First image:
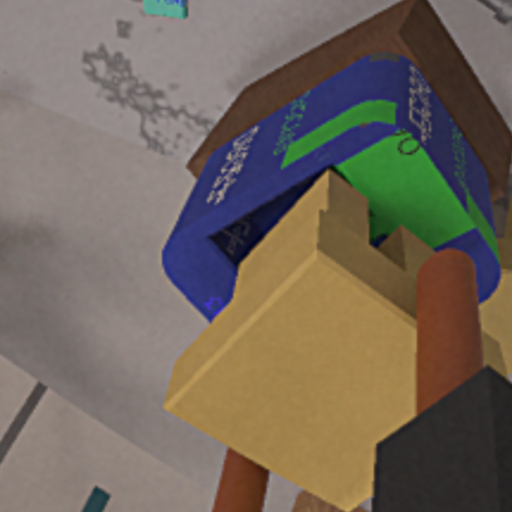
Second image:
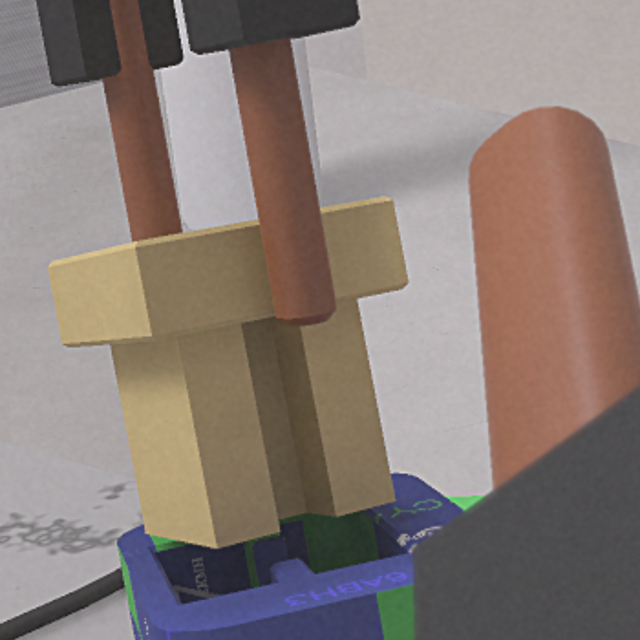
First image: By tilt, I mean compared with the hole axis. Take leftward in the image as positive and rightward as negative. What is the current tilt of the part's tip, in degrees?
4°
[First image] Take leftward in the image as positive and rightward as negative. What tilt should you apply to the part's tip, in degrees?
-4°
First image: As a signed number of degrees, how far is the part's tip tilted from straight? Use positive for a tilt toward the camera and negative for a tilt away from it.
-4°
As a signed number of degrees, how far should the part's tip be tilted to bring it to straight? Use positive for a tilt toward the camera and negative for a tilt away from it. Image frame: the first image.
+4°
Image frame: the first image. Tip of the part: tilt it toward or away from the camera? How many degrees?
Toward, 4°
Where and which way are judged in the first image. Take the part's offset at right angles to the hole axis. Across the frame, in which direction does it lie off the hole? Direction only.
right
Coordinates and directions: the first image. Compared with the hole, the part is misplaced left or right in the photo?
Right
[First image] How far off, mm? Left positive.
-5.8 mm
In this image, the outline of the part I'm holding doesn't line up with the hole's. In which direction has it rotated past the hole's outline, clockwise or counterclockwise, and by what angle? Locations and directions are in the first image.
Counterclockwise, 15°.
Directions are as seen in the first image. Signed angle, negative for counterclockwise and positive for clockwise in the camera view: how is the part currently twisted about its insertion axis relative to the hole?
-15°
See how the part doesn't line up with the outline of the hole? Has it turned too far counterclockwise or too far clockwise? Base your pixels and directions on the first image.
counterclockwise
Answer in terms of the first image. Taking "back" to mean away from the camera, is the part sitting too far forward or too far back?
too far forward
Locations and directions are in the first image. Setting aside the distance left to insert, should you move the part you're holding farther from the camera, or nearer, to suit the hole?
Farther
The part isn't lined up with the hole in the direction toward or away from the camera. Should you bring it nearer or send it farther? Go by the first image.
Farther
